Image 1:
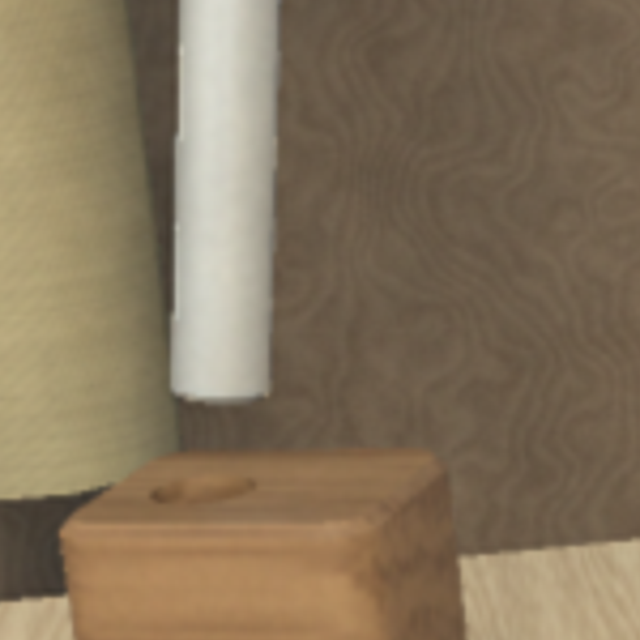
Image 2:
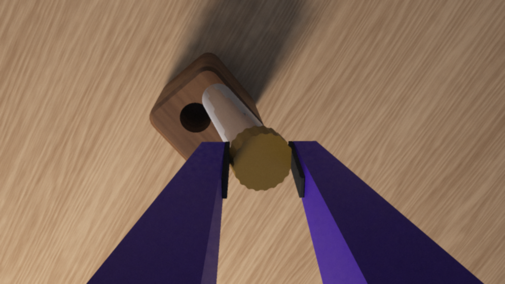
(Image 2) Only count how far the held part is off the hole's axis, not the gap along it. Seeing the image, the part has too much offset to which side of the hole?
The right
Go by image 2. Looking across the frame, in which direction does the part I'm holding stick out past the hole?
To the right.
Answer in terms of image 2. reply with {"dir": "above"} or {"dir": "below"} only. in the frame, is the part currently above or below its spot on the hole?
{"dir": "above"}
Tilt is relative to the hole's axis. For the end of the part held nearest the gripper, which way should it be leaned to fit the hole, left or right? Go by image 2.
left
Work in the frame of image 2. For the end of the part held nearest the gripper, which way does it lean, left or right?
right
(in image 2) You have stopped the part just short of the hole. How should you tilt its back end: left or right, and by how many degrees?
Left, 9°
